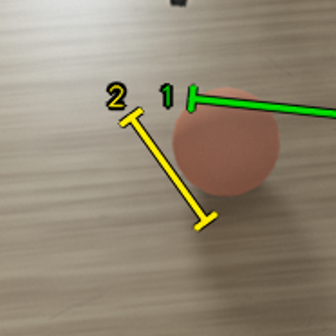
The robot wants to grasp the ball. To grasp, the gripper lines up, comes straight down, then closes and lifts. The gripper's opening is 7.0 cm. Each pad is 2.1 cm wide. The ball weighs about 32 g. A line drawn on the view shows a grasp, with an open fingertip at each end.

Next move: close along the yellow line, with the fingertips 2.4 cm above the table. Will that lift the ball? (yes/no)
no
